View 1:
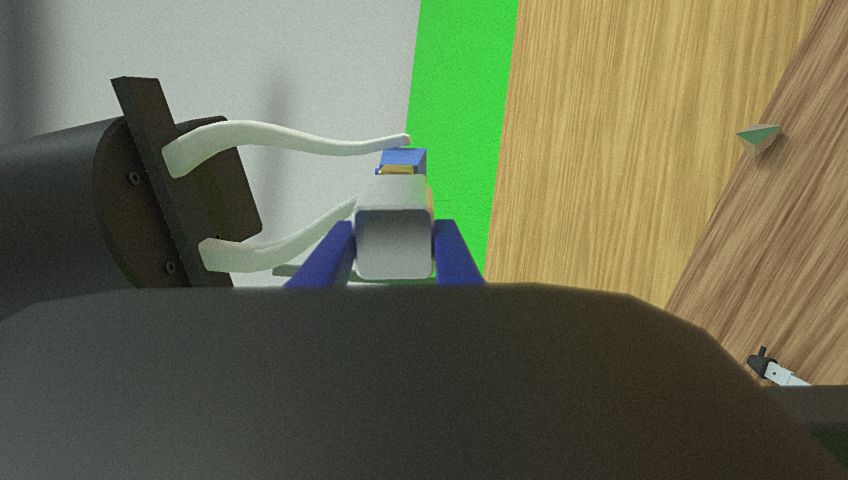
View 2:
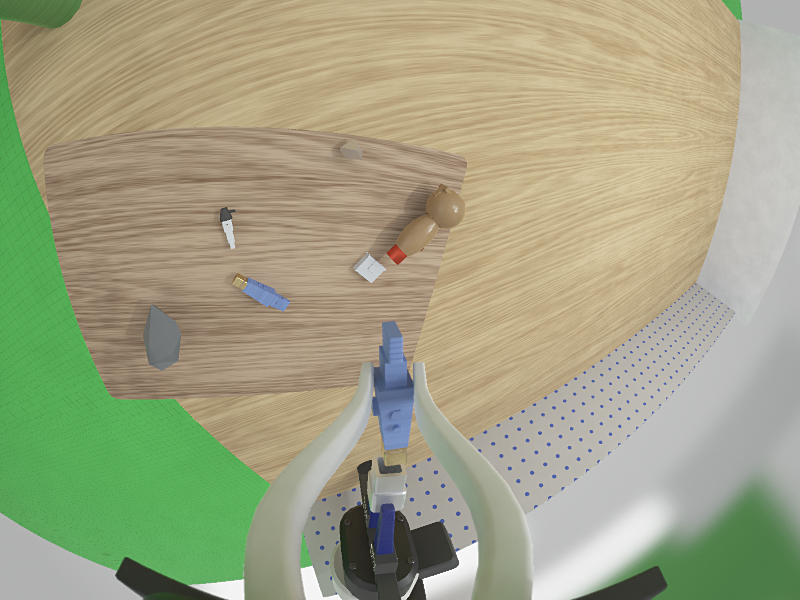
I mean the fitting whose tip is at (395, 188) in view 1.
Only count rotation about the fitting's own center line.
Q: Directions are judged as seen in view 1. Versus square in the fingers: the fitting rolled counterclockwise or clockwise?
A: Clockwise
